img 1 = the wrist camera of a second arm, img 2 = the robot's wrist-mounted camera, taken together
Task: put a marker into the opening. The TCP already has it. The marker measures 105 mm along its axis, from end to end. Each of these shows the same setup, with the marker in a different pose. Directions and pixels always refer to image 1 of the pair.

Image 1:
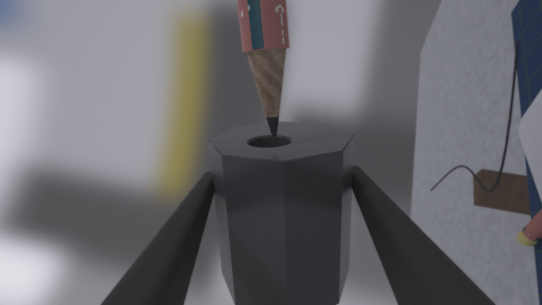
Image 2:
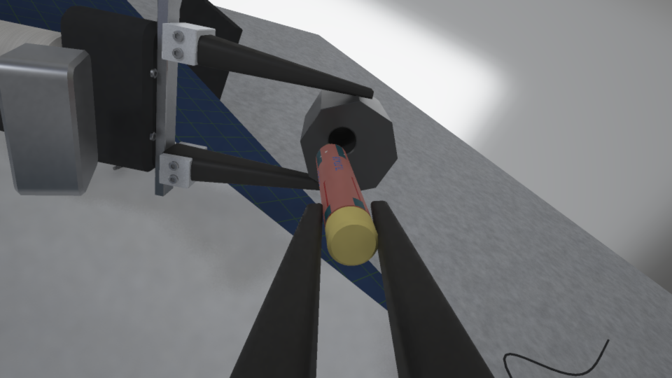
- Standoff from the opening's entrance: 3.4 mm

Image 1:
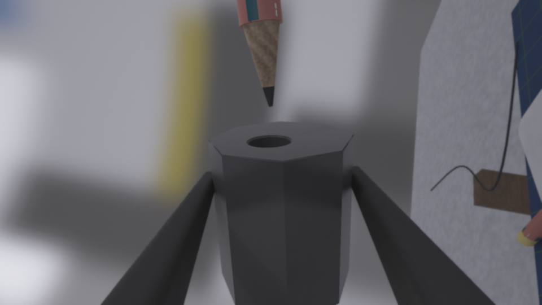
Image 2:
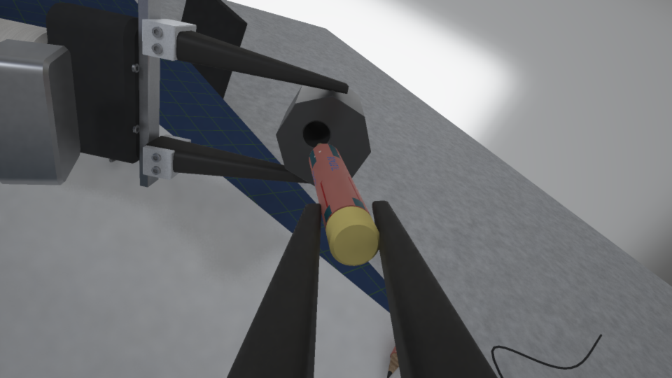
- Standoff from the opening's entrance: 11.4 mm

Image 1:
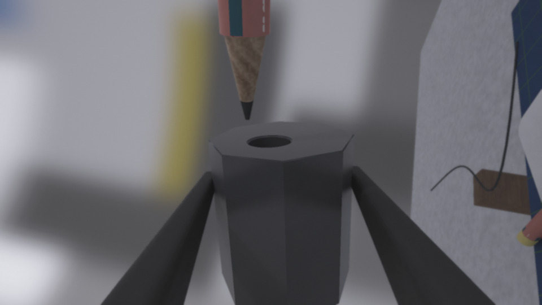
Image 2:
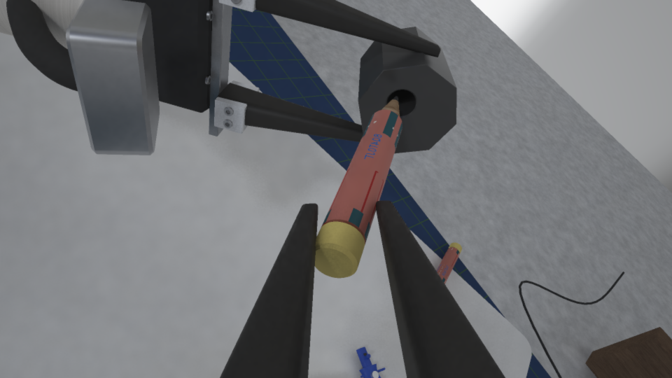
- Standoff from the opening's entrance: 8.9 mm

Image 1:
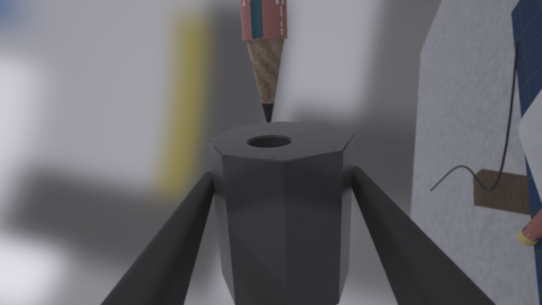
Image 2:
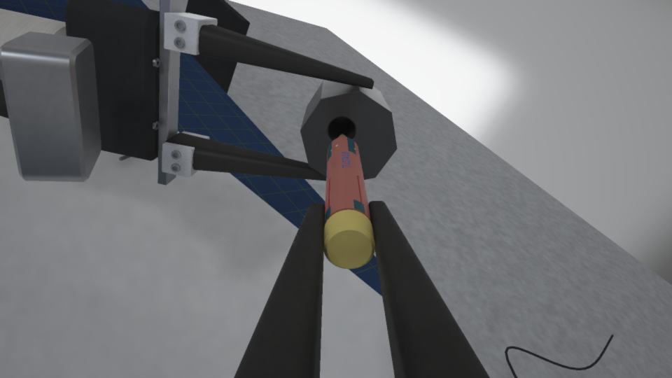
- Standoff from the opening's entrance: 6.5 mm
